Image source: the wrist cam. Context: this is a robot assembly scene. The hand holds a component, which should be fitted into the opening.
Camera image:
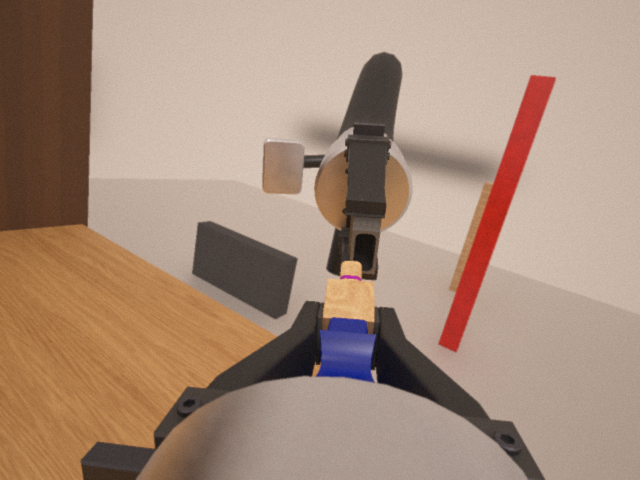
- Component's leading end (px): (350, 277)
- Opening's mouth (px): (364, 252)
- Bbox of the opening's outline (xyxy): [353, 234, 375, 270]
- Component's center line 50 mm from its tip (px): (345, 364)
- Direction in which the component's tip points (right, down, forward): [0.11, -0.64, 0.76]
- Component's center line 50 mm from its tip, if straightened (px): (345, 354)
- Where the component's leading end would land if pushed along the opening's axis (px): (352, 254)
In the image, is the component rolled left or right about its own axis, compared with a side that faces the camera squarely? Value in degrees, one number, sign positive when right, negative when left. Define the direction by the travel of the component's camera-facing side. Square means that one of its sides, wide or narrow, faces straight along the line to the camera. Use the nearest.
0.2
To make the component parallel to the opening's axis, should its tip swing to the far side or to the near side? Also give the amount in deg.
Far side, 8.1°
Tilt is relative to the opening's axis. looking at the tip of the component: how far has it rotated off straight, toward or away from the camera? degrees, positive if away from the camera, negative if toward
-8.1°
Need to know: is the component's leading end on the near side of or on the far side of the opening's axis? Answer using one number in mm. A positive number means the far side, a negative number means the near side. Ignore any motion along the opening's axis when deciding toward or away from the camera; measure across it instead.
2
